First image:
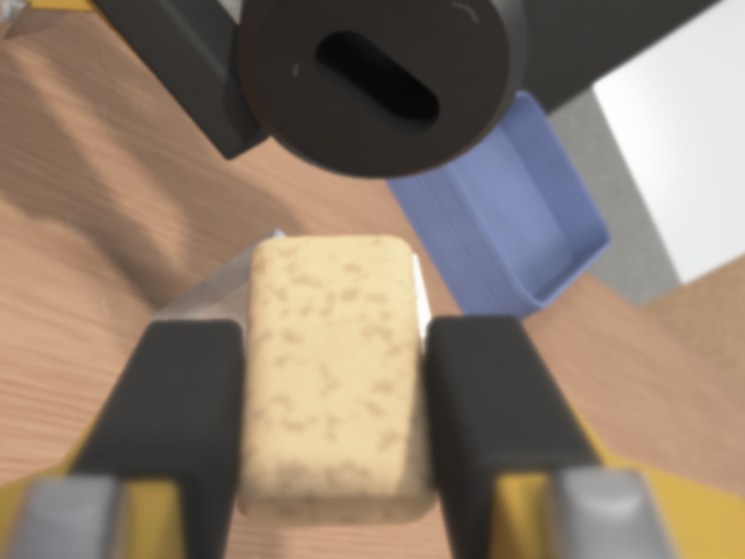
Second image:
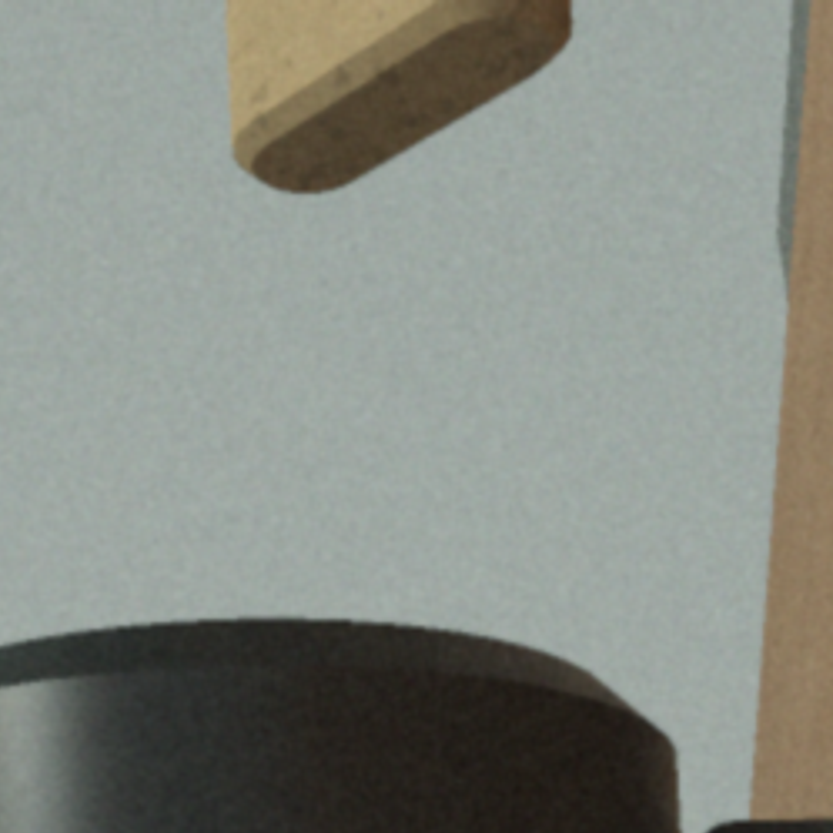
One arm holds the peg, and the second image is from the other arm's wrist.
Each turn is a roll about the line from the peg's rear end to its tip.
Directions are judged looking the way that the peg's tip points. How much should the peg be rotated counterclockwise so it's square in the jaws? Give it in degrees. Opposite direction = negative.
0.0
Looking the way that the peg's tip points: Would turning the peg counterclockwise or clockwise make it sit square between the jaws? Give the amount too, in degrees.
0.0 degrees
